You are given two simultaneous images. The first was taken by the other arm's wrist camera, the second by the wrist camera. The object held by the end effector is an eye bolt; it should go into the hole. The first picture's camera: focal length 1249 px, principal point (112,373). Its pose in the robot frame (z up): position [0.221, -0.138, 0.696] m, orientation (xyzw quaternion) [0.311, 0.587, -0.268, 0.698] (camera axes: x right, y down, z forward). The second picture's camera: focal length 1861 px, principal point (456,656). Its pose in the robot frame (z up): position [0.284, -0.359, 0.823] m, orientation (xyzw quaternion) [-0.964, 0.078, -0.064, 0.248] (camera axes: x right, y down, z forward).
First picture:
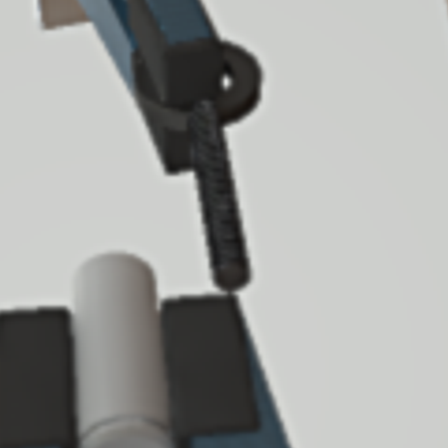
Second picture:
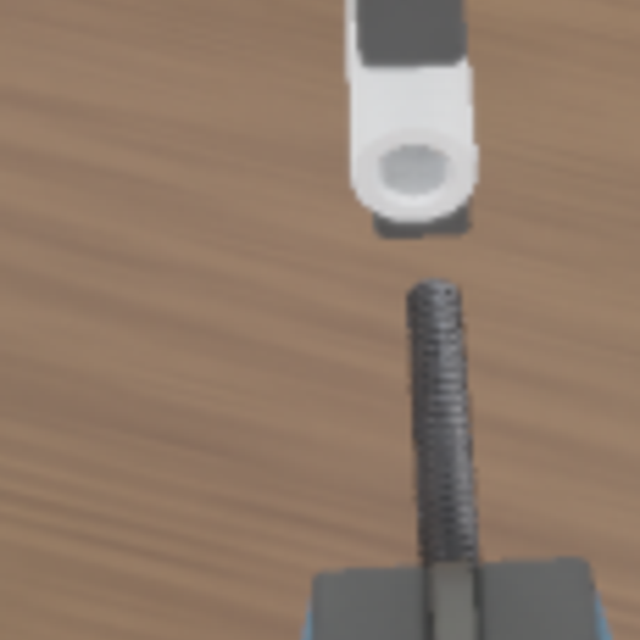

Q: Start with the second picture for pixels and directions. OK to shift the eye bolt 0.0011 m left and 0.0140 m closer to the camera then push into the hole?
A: Yes. It's already straight, so go ahead.
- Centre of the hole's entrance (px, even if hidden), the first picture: (113,283)
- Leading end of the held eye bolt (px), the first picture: (232,279)
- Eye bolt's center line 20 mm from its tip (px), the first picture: (213,170)
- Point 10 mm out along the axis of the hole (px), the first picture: (109,225)
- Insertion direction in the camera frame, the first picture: [0.05, 0.75, -0.65]
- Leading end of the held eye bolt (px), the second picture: (433,296)
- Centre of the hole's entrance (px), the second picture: (414,175)
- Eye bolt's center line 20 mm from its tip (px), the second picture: (445,480)
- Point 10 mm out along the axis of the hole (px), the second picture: (418,268)
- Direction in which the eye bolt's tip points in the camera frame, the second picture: [-0.05, -0.85, 0.53]
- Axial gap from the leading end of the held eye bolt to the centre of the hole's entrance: 0.0002 m
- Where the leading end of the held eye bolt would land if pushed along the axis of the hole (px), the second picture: (433,295)
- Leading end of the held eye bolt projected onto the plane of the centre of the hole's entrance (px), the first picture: (232,280)

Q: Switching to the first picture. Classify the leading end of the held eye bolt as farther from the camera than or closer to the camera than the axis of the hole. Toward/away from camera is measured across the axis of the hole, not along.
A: Farther

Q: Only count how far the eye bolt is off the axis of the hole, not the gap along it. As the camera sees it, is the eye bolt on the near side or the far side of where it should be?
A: the far side

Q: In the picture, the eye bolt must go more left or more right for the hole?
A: More left
